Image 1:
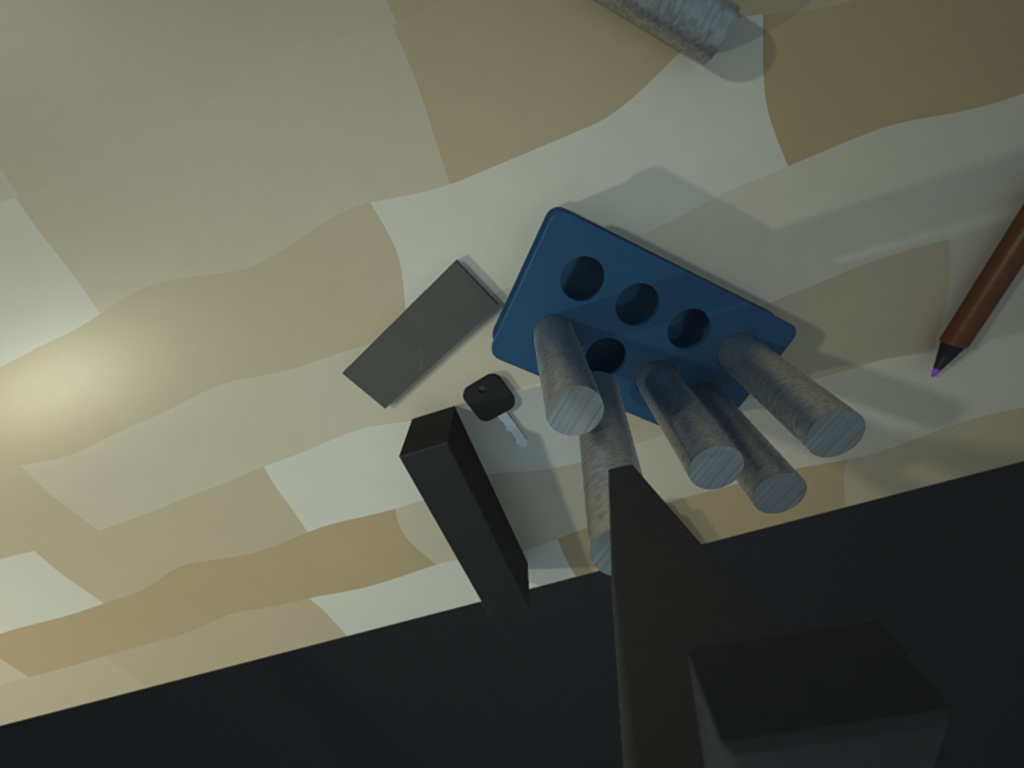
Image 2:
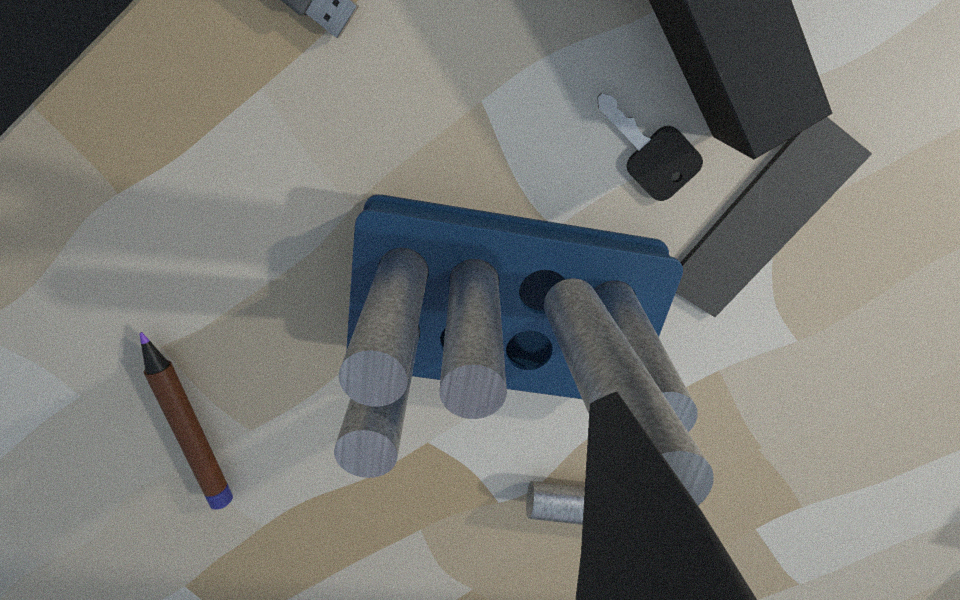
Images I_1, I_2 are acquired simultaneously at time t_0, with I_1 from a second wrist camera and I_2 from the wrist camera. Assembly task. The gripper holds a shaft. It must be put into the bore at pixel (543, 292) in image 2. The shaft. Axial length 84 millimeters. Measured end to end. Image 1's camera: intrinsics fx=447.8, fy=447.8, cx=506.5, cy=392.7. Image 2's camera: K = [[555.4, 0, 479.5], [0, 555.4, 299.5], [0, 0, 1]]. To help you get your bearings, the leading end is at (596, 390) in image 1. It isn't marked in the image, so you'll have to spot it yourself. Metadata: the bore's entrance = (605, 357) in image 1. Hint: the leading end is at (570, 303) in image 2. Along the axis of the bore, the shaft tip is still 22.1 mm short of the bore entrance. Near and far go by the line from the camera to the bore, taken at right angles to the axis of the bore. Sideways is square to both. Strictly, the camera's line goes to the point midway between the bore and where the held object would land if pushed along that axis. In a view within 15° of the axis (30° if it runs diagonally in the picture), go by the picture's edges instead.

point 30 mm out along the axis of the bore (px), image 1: (621, 387)
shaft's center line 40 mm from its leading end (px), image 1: (606, 448)
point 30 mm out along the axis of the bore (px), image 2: (553, 333)
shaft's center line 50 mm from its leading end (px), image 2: (616, 388)
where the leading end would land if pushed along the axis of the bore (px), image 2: (561, 274)
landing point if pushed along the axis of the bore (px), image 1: (587, 368)

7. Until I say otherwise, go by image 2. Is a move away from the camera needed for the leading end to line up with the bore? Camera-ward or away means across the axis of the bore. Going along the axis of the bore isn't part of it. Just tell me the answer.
yes

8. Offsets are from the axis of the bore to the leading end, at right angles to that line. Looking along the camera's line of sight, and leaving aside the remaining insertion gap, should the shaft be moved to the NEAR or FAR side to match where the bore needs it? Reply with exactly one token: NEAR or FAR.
FAR

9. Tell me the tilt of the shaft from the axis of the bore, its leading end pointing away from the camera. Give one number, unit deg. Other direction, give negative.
1

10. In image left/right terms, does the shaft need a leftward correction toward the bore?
Yes

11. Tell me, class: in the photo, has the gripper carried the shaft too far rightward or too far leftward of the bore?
It has carried it too far rightward.

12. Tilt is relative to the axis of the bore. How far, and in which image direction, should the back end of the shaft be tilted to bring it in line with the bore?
5° to the left

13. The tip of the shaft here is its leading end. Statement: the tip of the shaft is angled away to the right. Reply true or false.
false
